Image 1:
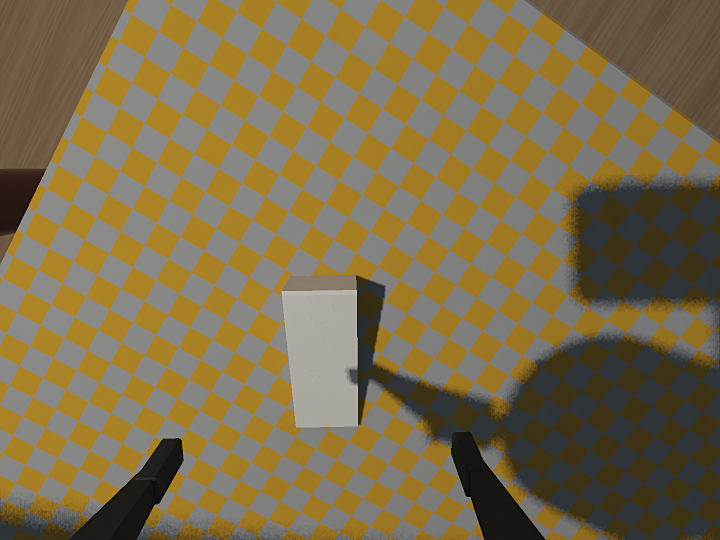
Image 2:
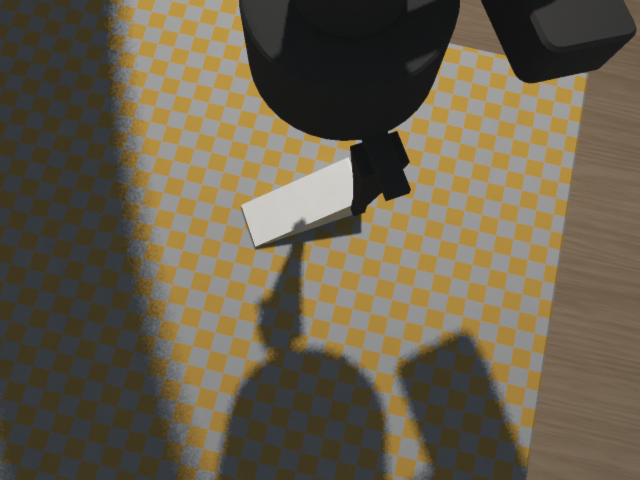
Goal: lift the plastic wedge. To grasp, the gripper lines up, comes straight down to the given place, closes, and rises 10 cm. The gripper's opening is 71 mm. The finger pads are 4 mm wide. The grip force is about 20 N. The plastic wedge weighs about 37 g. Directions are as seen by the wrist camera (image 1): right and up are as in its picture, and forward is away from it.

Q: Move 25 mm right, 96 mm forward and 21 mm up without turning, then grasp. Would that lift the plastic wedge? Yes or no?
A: No

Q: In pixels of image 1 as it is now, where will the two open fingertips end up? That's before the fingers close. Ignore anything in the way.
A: (313, 326) and (465, 323)

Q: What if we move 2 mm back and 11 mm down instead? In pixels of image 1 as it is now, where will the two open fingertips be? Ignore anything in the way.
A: (181, 493) and (452, 486)

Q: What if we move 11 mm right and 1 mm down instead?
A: (223, 455) and (490, 448)

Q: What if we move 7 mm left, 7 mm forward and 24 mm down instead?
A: (168, 523) and (421, 517)
